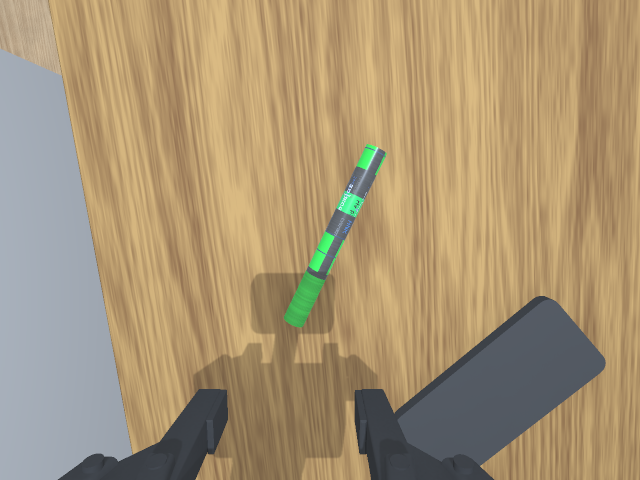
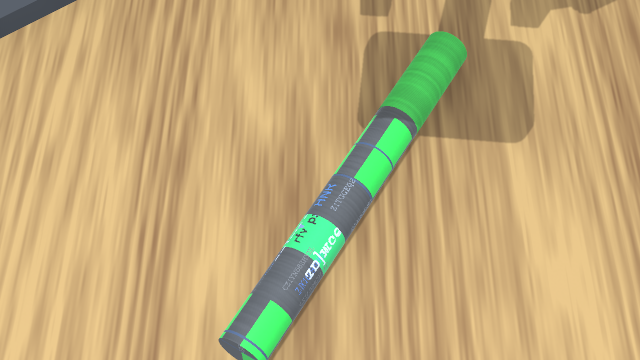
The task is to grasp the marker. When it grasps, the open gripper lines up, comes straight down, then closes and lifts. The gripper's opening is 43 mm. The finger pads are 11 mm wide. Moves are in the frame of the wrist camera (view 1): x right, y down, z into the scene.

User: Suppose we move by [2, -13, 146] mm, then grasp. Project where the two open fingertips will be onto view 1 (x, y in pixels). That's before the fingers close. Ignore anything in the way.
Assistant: [280, 296] and [338, 296]

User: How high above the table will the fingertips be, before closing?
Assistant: 6 mm

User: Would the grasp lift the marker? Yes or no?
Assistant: Yes

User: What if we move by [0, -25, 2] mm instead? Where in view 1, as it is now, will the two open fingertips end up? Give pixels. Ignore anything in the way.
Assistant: [229, 329] and [353, 329]
